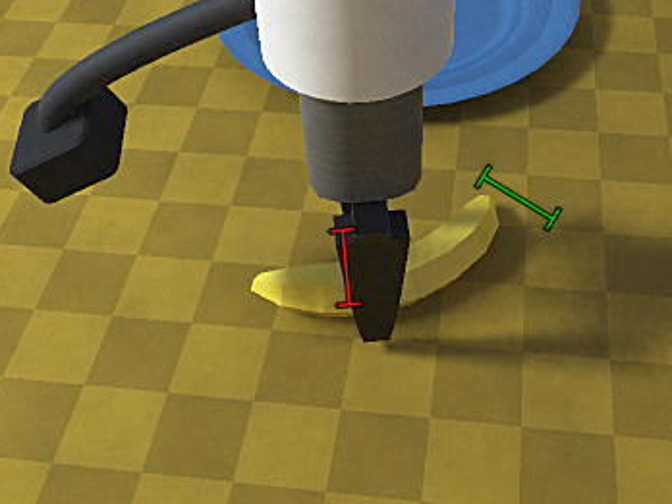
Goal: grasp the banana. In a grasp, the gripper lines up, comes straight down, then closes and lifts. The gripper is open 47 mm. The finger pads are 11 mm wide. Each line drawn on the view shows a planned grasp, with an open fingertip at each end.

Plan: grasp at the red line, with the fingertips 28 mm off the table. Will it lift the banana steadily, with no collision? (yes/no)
no
